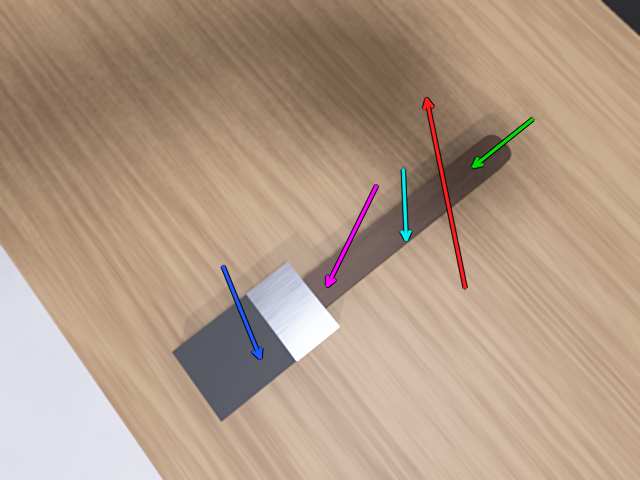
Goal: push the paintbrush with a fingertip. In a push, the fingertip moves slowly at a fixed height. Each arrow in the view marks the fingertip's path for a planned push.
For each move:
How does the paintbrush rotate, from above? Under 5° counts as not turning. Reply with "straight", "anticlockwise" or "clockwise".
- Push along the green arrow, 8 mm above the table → straight
